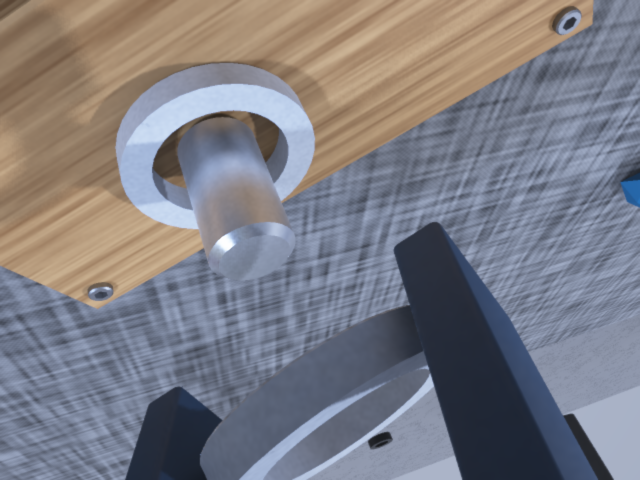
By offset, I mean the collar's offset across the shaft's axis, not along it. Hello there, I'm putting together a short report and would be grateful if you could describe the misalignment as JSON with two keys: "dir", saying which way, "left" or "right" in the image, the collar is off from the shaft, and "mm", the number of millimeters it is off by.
{"dir": "right", "mm": 3}
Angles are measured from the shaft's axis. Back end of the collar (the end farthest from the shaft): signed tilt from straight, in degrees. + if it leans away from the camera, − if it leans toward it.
4.3°
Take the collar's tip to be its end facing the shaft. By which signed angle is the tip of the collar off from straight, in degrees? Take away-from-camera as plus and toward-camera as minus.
-4.3°
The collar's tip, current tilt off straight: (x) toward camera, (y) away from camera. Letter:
x
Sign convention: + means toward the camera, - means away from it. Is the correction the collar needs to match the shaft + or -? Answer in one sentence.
The correction is -.
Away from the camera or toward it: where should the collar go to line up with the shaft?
Away from it
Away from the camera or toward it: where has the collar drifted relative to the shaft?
Toward it
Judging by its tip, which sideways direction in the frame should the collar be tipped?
Right
